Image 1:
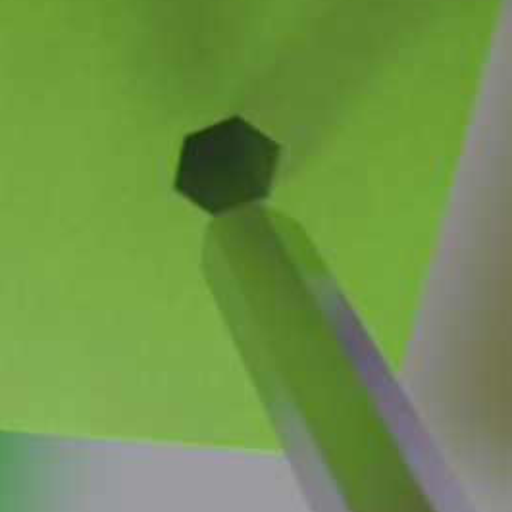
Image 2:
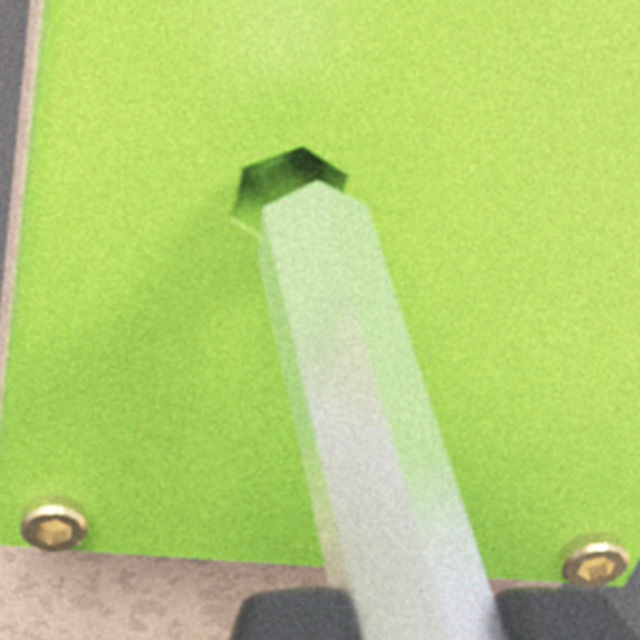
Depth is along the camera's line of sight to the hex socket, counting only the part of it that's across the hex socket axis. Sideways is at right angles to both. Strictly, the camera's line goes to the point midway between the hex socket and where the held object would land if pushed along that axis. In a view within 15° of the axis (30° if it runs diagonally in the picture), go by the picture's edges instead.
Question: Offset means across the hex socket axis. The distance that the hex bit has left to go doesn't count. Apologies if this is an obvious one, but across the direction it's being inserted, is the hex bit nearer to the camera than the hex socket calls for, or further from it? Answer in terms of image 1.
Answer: further
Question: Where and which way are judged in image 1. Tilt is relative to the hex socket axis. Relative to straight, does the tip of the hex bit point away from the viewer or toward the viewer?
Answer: toward
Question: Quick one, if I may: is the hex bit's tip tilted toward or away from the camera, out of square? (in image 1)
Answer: Toward
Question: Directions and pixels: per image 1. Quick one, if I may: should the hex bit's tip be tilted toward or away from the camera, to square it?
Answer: Away
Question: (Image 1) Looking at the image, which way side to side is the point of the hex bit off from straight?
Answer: Right
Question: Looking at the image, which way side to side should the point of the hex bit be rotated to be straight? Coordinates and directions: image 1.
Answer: Left
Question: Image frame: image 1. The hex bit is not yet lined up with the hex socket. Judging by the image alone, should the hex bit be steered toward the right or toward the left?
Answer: Toward the right
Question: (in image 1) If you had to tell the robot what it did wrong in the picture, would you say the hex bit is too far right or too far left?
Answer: I'd say it's too far left.
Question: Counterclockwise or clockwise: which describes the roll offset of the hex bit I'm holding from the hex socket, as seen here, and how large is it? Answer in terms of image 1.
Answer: Counterclockwise, 6°.
